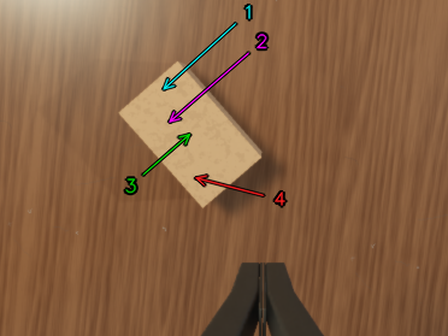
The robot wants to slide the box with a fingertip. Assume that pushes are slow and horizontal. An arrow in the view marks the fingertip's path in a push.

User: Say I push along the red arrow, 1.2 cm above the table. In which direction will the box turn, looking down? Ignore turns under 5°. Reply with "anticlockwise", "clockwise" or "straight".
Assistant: clockwise
